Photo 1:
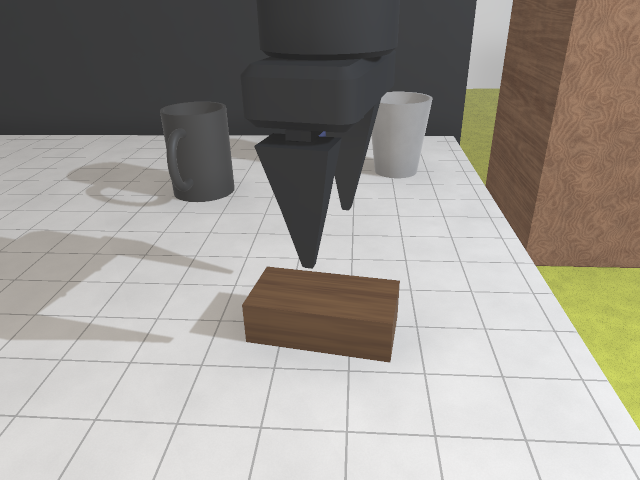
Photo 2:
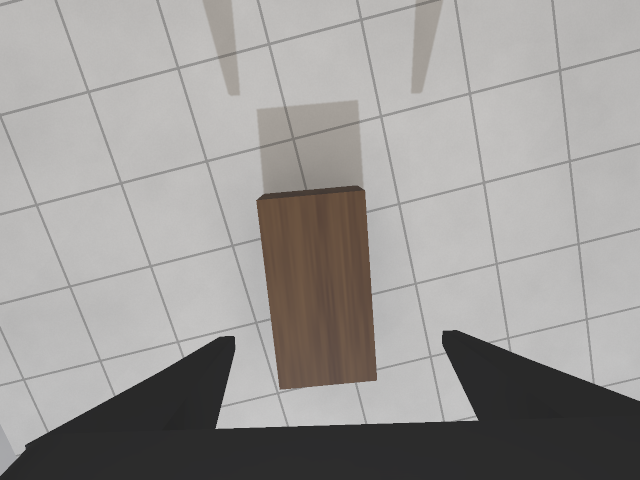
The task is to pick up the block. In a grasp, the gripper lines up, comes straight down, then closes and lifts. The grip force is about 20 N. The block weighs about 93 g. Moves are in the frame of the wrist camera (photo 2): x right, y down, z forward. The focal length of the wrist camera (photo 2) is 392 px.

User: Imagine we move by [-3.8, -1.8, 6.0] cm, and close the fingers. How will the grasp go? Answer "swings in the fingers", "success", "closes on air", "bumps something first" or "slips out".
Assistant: bumps something first
